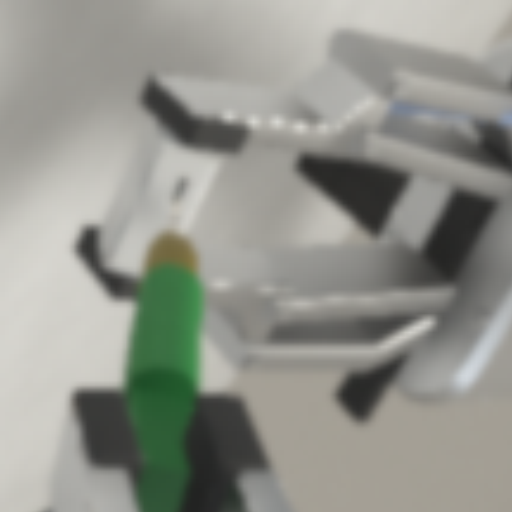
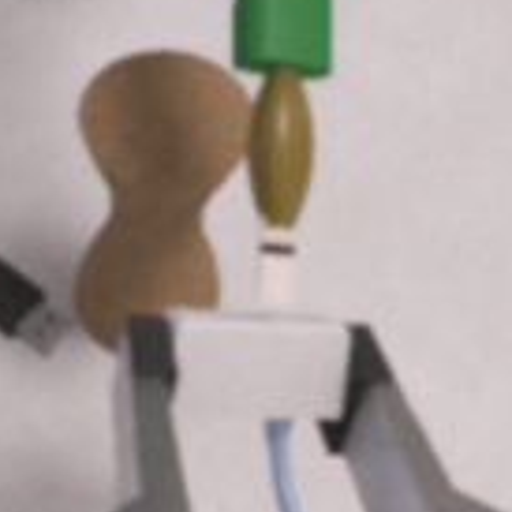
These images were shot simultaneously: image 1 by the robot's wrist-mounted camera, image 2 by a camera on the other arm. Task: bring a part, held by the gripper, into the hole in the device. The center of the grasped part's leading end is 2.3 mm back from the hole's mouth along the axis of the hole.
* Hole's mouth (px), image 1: [177, 194]

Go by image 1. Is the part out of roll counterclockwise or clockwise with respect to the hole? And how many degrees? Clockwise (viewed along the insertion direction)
Unclear from this view: probably between 5° clockwise and 33° counterclockwise. I'd look again from closer, or from another side.
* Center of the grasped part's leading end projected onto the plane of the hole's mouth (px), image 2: [273, 319]
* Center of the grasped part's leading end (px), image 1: [173, 213]
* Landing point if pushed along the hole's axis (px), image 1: [172, 208]

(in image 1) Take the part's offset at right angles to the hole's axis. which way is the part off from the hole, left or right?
left

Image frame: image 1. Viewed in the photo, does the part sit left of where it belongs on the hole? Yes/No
Yes

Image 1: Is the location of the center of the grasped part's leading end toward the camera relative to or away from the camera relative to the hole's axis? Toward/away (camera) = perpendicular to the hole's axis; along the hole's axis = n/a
Away

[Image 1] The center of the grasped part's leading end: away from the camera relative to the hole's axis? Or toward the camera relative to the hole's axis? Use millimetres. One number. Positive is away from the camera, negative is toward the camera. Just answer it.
2.8

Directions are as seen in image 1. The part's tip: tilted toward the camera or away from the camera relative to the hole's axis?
Away
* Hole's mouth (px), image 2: [290, 319]
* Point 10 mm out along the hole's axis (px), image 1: [183, 217]
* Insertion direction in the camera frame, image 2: [-0.08, 1.00, 0.03]
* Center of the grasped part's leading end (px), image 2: [274, 305]

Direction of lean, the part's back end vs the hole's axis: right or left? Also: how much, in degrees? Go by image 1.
Left, 7°
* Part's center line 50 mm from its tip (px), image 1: [163, 340]
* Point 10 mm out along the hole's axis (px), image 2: [295, 261]

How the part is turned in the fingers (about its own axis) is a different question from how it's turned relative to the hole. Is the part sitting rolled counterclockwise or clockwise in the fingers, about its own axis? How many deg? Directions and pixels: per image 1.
Hard to tell from this view: somewhere between 20° clockwise and 18° counterclockwise. A closer look or another angle would help.
